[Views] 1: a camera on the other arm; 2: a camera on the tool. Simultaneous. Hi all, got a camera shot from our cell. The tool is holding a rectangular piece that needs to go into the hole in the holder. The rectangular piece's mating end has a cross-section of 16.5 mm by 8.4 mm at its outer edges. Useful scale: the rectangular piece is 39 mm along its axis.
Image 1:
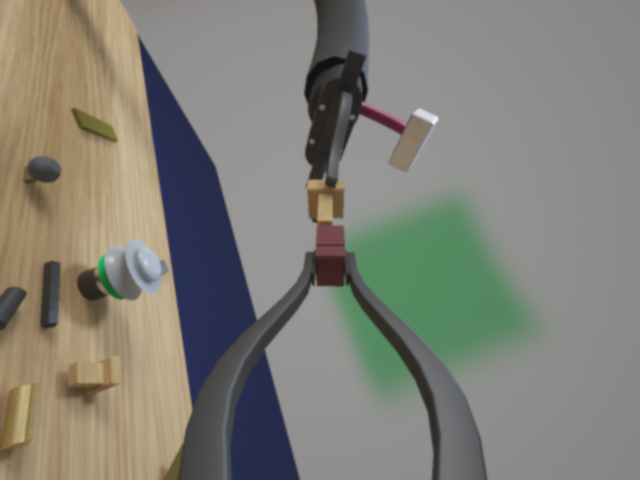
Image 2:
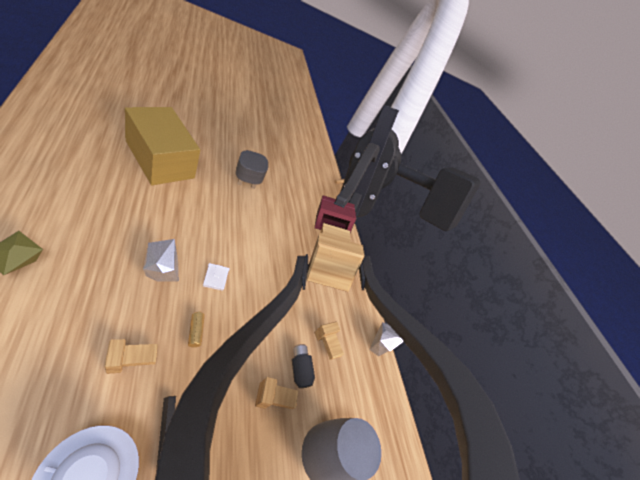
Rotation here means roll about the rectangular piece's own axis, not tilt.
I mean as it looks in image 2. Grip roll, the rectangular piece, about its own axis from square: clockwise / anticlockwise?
clockwise
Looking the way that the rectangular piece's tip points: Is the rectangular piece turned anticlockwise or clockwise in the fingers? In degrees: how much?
18° clockwise
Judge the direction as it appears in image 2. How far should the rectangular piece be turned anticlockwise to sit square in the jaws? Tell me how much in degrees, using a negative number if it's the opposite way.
18
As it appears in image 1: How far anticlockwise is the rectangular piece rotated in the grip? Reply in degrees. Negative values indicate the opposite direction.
18
